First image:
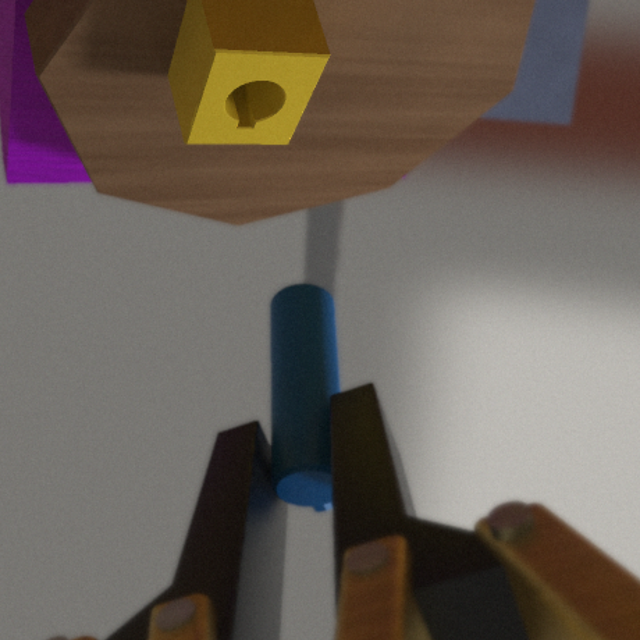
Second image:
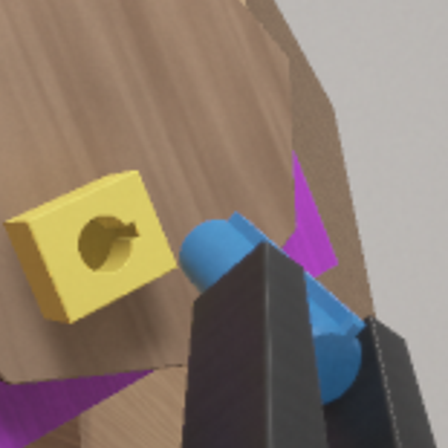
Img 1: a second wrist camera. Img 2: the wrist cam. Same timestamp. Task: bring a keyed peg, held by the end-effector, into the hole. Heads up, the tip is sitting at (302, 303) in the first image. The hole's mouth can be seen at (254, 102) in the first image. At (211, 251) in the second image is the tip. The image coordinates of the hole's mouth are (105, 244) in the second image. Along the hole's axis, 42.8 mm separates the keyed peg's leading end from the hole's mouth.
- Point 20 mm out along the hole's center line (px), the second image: (147, 244)
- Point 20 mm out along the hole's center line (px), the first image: (279, 192)
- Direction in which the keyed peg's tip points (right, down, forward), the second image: [-0.33, -0.30, 0.90]
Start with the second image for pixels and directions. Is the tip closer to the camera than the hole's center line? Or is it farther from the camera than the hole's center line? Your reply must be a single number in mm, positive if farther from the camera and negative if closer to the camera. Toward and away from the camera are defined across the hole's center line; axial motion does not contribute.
0.7
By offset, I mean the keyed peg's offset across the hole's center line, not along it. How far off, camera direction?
0.7 mm too far from the camera.
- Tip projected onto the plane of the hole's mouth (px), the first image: (247, 102)
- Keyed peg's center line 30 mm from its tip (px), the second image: (293, 337)
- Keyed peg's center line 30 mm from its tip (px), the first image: (307, 443)
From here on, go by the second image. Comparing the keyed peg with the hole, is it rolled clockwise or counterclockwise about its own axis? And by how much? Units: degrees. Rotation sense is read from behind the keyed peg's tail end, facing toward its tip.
Counterclockwise, 34°
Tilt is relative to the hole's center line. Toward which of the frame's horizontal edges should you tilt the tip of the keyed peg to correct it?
Toward the bottom edge
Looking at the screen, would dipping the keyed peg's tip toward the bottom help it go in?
Yes
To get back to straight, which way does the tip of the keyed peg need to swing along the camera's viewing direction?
Toward the camera
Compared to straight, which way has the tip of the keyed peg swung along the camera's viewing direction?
Away from the camera
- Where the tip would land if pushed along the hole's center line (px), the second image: (109, 251)
